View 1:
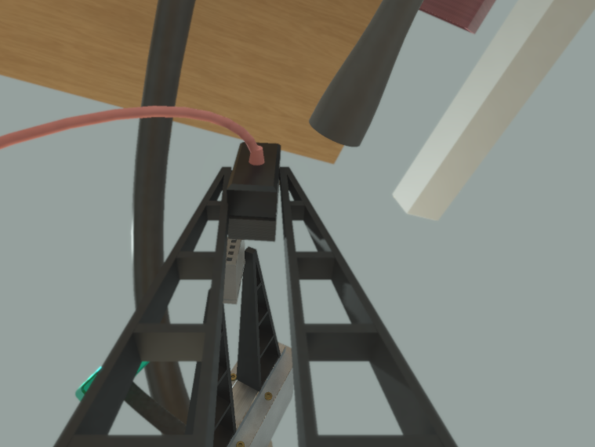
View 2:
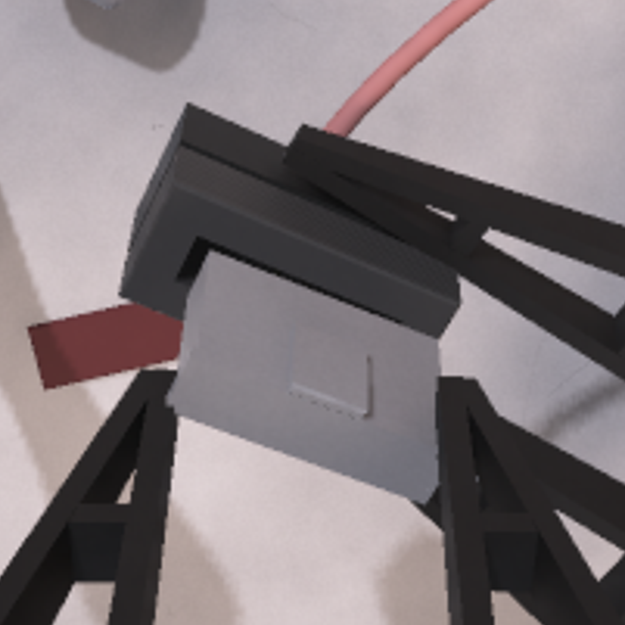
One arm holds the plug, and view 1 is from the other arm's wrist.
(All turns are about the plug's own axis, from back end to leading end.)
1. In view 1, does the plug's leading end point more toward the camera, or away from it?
Toward

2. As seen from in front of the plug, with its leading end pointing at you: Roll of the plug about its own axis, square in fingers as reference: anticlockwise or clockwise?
Anticlockwise

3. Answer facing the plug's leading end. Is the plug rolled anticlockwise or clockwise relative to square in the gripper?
Anticlockwise

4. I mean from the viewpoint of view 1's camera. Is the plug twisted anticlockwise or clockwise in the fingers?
Anticlockwise

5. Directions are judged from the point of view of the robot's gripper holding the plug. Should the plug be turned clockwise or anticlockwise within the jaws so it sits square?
Anticlockwise
